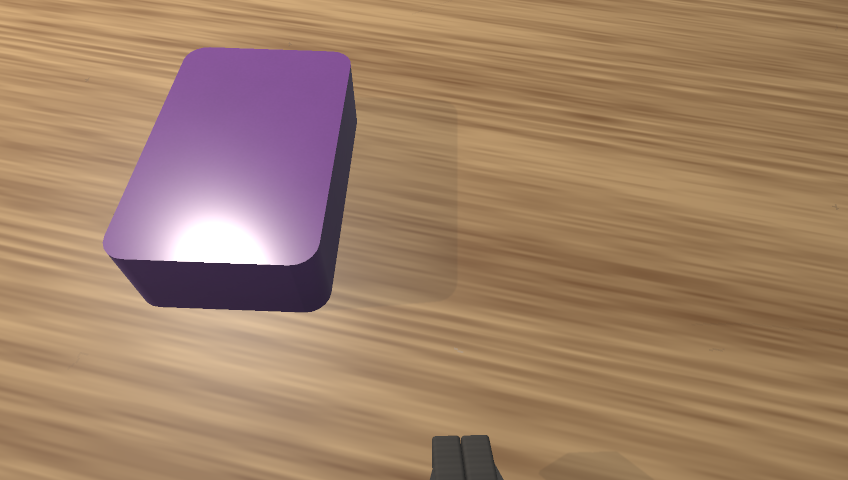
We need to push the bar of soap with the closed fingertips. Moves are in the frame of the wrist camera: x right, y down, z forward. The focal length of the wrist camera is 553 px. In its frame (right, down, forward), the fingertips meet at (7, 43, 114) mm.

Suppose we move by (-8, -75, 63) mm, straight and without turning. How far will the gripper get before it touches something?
All the way

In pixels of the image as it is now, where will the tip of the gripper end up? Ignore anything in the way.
(422, 140)

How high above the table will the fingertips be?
11 mm
